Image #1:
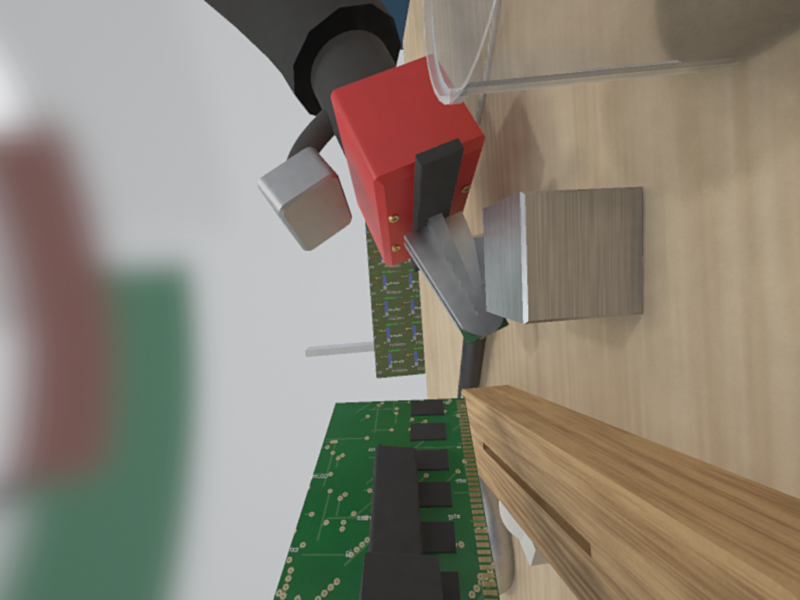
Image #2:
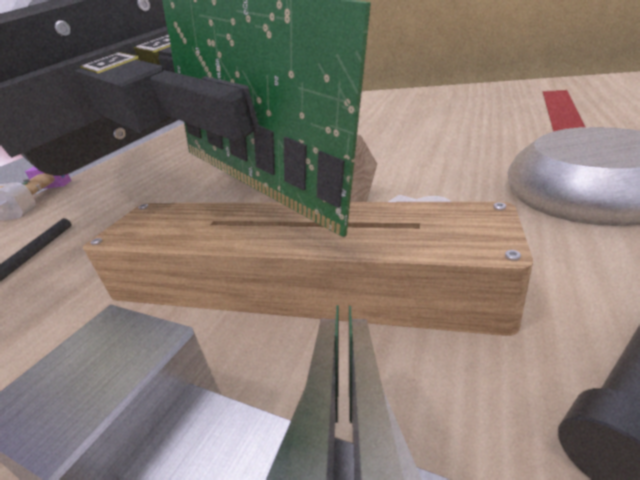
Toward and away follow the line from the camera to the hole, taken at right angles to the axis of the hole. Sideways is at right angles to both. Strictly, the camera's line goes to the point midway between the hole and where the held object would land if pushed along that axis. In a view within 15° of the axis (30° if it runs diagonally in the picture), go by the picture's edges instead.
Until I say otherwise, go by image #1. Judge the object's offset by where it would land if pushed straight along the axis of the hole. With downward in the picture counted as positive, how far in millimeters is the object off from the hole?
-2.3 mm

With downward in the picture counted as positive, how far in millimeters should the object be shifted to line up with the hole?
+2.3 mm

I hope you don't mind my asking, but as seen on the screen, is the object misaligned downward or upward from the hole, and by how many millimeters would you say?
Upward, 2.3 mm

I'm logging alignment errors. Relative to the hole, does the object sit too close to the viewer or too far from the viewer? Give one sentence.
It sits too close to the viewer.

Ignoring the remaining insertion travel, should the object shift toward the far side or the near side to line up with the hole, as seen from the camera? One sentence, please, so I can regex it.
It should shift toward the far side.

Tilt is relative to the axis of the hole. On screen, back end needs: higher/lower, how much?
Lower, 6°

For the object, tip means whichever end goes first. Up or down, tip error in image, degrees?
Down 6°

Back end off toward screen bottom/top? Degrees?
Toward screen top, 6°

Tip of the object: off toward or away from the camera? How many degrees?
Toward, 9°
